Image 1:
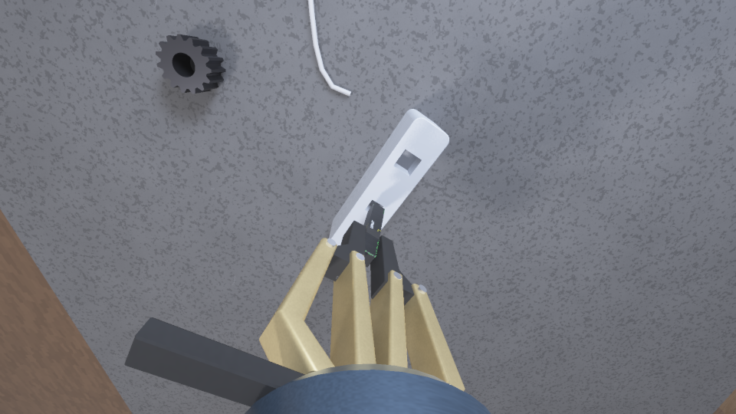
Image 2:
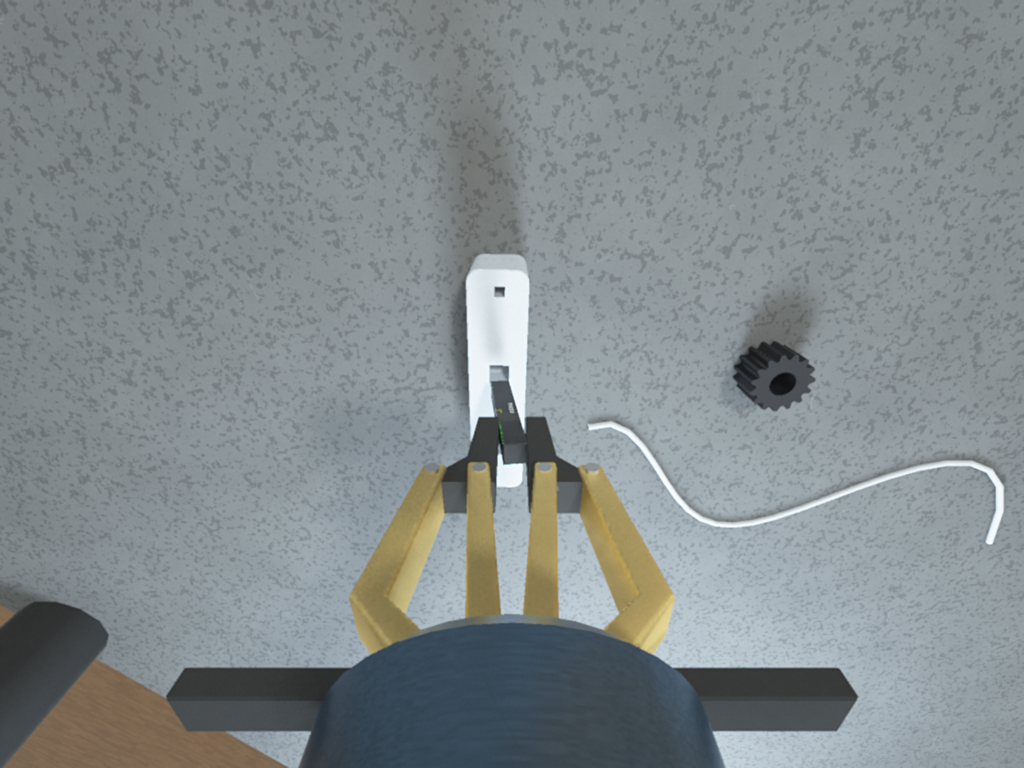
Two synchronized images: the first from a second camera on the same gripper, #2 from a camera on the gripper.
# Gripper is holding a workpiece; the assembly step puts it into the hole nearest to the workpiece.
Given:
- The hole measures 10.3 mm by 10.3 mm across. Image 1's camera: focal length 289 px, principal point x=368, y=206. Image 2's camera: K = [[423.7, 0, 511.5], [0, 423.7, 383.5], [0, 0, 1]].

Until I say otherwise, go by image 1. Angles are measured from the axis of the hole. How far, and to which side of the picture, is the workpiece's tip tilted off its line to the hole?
8° to the right
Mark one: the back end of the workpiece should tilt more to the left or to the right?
right
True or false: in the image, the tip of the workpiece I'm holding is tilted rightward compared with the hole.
True
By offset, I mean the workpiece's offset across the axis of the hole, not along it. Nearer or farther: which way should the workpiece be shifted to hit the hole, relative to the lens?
Farther
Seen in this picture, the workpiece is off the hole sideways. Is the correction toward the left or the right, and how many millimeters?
Toward the left, 1.5 mm
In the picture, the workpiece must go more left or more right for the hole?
More left
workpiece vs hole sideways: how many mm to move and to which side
1.5 mm, left
